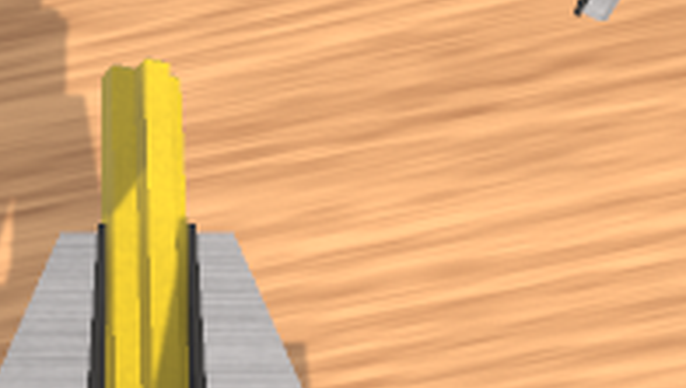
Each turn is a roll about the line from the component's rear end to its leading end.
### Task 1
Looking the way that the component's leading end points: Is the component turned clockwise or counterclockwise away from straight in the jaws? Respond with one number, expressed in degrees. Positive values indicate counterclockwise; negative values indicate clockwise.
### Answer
-25
